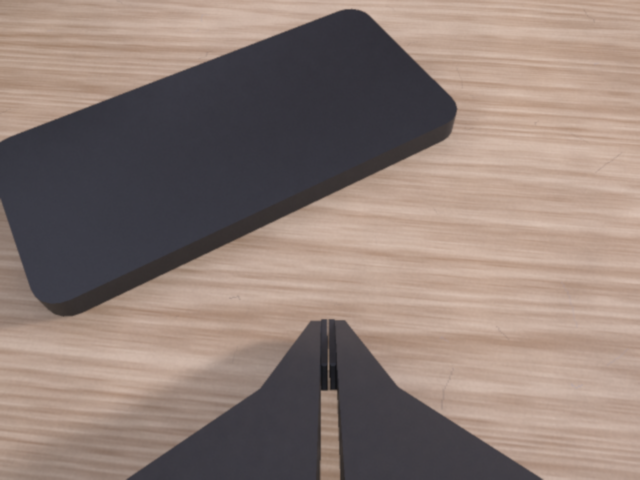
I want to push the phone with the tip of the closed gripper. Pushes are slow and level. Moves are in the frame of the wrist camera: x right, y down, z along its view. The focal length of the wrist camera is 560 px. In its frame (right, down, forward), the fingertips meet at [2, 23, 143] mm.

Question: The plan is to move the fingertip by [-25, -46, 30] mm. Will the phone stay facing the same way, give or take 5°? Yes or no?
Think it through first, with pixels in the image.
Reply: The push goes from [328, 330] to [244, 165].
In the image, it goes mostly up.
The center of mass is at [230, 138].
The push's line passes through the center of mass.
Pushing up, through the center of mass, slides it with almost no turn.
Answer: Yes
